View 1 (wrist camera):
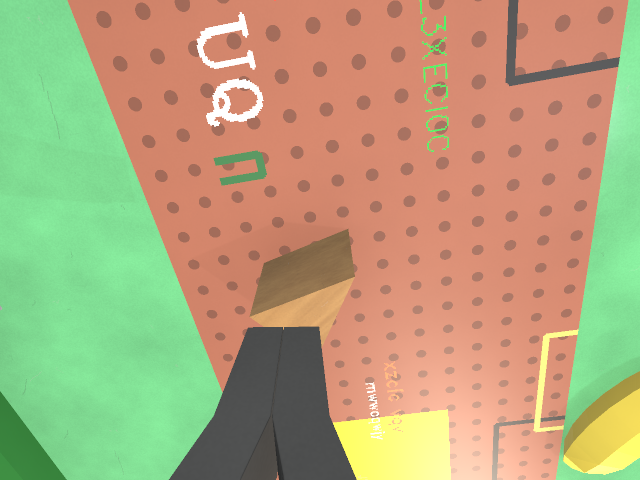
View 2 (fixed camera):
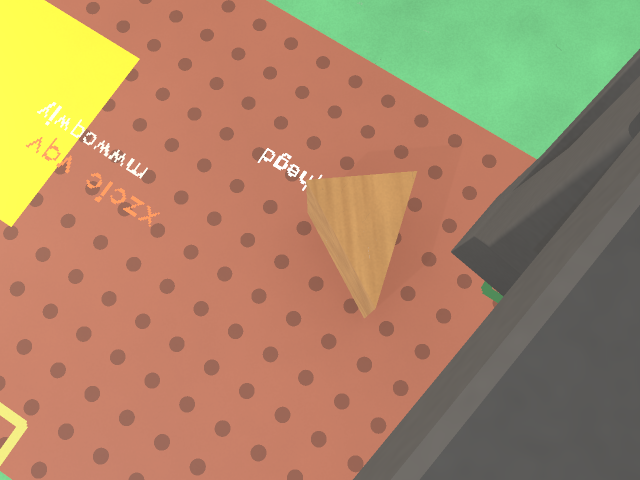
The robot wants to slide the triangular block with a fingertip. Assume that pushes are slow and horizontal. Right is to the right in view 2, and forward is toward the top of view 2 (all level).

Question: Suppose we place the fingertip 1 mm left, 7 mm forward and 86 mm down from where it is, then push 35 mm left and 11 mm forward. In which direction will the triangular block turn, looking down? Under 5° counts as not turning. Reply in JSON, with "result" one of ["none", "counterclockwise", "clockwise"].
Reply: {"result": "clockwise"}
